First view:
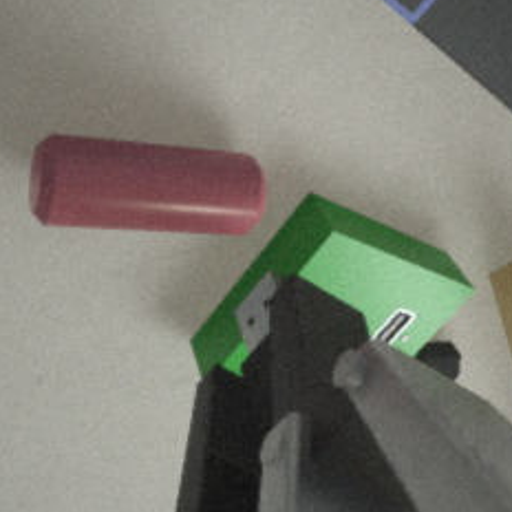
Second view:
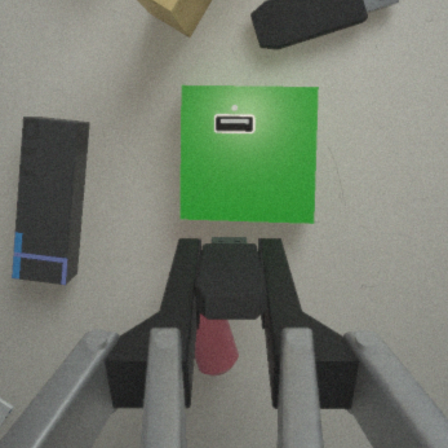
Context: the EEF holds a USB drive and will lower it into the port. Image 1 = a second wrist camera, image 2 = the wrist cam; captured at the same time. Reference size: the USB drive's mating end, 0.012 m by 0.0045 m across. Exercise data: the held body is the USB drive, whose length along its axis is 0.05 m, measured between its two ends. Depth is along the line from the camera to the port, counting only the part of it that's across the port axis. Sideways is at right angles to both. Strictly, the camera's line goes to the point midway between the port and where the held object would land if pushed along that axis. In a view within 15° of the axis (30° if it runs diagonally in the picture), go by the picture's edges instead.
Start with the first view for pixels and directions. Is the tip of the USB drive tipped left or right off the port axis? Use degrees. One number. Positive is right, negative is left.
2

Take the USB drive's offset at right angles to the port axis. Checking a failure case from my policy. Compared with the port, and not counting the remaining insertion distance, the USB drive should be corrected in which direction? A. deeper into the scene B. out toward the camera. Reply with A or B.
A

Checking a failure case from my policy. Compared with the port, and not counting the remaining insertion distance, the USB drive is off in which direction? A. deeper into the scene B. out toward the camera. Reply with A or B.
B

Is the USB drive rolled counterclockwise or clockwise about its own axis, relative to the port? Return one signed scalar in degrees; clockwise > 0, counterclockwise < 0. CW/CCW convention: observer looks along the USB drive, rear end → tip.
-2
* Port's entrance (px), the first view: x=388, y=332
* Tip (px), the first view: x=259, y=293
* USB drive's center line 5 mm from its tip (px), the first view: x=267, y=312
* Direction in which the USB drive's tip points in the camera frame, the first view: [-0.28, -0.59, 0.76]
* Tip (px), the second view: x=229, y=243
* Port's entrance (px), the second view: x=234, y=123
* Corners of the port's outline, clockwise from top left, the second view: x=215, y=115, x=253, y=116, x=252, y=131, x=215, y=131
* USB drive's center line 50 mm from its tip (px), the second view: x=231, y=308
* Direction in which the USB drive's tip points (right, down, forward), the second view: [0.01, -0.06, 1.00]
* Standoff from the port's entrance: 2 mm
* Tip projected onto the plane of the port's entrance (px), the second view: x=229, y=241
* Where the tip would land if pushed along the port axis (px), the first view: x=256, y=284
